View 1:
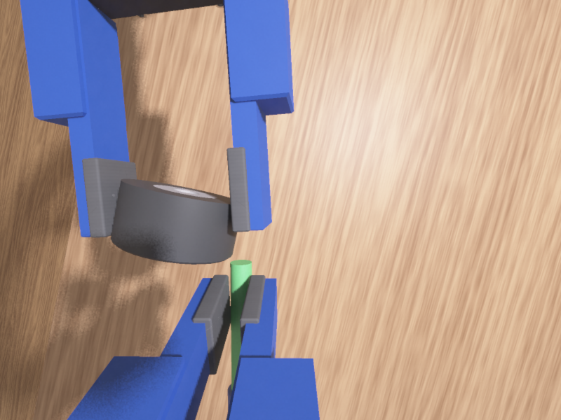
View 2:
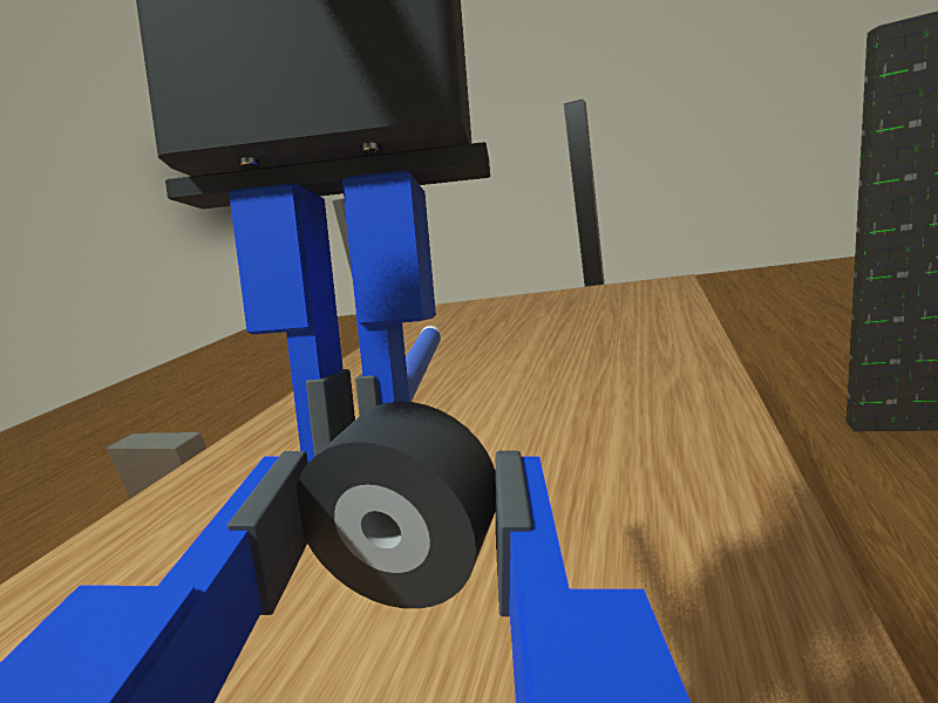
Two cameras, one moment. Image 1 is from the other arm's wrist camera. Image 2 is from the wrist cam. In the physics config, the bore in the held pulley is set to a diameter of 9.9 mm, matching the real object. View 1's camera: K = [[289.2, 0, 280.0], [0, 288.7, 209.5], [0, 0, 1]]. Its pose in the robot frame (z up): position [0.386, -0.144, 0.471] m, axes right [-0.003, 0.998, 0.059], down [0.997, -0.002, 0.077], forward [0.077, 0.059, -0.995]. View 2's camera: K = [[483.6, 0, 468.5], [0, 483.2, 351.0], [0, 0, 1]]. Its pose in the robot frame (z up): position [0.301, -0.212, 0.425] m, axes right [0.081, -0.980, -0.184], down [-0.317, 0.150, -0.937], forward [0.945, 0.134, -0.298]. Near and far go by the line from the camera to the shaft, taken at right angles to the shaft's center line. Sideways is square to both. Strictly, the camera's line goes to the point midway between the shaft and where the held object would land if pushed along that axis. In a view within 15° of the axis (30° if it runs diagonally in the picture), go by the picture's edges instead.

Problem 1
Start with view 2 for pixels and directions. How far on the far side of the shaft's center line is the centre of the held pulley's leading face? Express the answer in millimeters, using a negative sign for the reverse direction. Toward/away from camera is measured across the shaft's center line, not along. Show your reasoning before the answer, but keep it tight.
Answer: View 2: leading end at (417, 476), shaft at (346, 489)
View 1: leading end at (175, 245), shaft at (241, 262)
Let g be the gap along the axis, d the offset away from view 2's camera, and s the offset to the right in view 2
s ≈ 16.3 mm
In view 2 it looks -10.7 mm out along the axis: 0.62 g + 0.78 d - 0.07 s = -10.7
In view 1 it looks 7.2 mm out along the axis: 0.97 g + 0.2 d + 0.16 s = 7.2
Solving: g = 8.7 mm, d = -19.2 mm
Answer: -19.2

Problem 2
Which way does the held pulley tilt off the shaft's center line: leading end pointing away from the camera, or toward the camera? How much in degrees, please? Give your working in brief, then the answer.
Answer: If it were straight, the held pulley would be seen about 34° from end-on
It's seen about 41° from end-on
Its back end leans 41 - 34 = 7° away from the camera, so its leading end points toward the camera
Answer: toward, 7 deg

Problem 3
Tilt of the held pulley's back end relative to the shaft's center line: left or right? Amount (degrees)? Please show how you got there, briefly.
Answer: Leading end at (417, 476)
20 mm back along its center line: (383, 526)
If it were straight, that would be at (401, 527)
The difference has a component of 16.6 px left
At about 4.49 px/mm, that's 16.6 / 4.49 = 3.7 mm
Its back end leans asin(3.7 / 20) = 11° that way, so its leading end points right
Answer: left, 11 deg
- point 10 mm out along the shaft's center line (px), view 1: (240, 238)
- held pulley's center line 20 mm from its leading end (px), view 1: (185, 194)
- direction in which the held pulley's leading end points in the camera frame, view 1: [-0.22, 0.97, 0.08]
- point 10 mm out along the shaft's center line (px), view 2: (334, 511)
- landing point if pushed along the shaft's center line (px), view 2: (423, 459)
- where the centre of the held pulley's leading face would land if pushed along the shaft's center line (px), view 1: (176, 267)
